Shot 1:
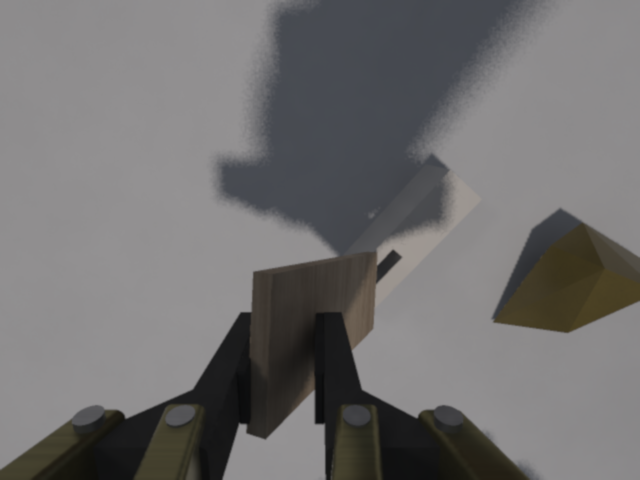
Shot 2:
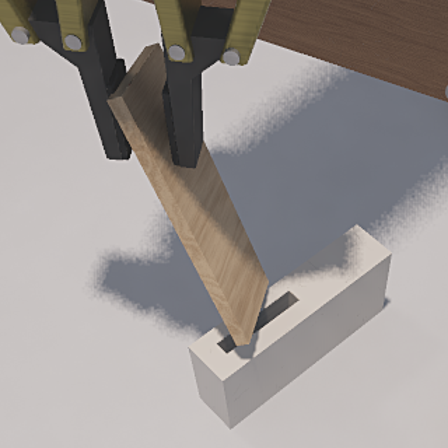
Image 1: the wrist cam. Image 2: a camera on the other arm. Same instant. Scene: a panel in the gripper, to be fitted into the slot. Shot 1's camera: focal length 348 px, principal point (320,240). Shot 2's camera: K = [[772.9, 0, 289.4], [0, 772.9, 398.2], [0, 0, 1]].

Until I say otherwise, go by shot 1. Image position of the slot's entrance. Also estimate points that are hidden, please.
(371,280)
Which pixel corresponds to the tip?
(370,290)
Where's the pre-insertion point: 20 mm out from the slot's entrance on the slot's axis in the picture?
(377,297)
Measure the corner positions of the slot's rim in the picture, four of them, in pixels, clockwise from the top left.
(393,249), (402,257), (351,310), (341,303)
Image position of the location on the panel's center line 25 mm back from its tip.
(355,298)
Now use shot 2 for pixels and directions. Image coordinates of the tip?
(253,313)
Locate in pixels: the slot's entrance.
(258,321)
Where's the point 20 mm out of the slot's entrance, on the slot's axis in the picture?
(256,291)
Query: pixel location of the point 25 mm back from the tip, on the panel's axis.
(228,262)
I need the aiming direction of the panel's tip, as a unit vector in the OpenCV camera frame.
[0.34, 0.68, 0.65]
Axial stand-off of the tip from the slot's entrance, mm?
7.7 mm
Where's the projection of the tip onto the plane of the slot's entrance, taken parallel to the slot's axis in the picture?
(254,324)
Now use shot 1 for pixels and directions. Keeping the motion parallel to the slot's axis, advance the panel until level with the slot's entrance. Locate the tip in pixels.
(368,283)
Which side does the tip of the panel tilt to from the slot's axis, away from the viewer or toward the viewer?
away
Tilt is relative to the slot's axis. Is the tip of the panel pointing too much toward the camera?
No
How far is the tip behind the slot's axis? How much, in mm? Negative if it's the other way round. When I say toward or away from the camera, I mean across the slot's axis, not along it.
1.2
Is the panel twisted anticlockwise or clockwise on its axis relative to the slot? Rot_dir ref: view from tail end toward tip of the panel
anticlockwise
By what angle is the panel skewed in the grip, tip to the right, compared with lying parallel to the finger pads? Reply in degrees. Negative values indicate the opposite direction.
23
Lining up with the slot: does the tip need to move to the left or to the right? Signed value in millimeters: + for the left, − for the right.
-1.9
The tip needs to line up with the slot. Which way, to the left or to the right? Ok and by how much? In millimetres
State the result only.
1.9 mm right
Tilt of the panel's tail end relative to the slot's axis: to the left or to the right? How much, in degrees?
16° left
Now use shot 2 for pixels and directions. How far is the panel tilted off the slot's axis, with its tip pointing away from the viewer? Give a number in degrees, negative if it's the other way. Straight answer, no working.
-19
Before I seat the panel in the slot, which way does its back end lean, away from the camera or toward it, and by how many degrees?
Away from the camera, by 19 degrees.
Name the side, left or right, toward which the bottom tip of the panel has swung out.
right
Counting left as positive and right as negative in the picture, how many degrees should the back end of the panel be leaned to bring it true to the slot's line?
-18°
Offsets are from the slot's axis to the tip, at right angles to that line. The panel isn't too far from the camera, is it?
No, it isn't.
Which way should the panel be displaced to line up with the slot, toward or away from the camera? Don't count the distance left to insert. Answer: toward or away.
away
